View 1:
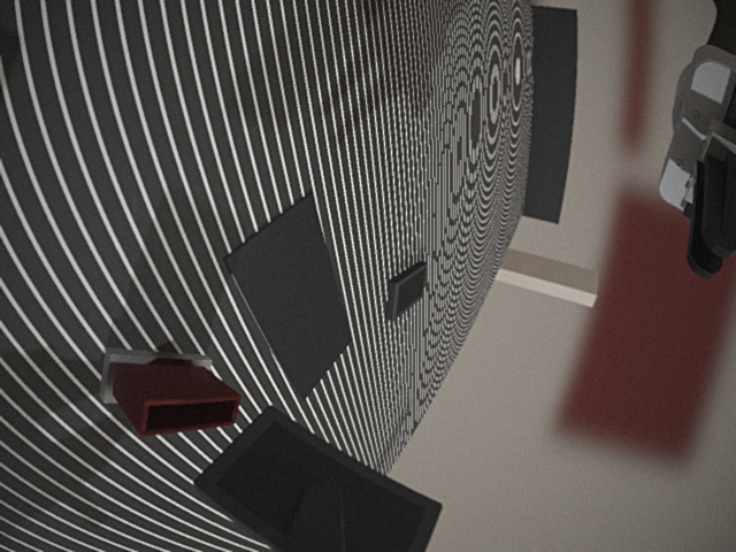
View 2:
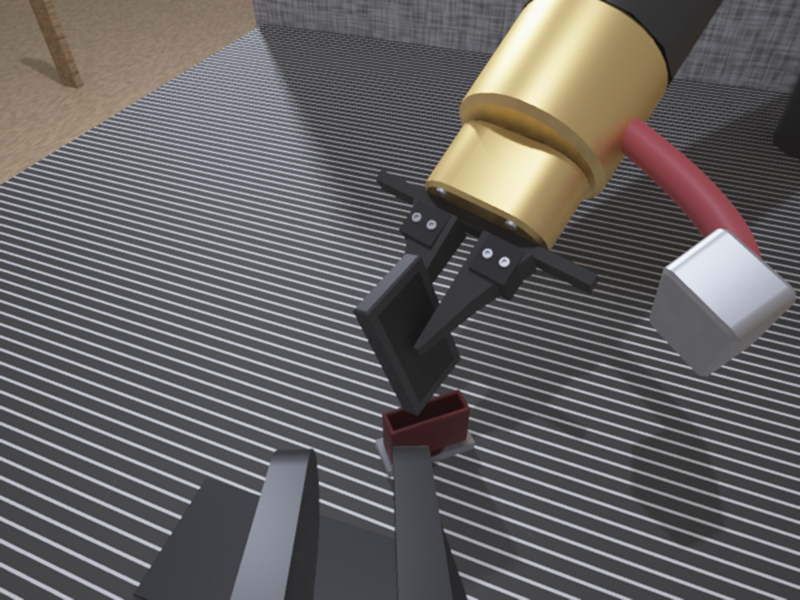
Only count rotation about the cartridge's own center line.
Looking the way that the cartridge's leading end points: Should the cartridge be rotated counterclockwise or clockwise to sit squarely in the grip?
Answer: Clockwise
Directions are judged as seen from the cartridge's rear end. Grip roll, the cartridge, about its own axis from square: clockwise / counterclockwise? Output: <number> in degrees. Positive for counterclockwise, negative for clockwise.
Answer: +3
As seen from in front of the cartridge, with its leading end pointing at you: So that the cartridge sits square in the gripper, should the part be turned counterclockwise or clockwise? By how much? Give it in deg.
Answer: Counterclockwise, 3°
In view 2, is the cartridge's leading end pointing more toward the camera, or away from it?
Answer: Away
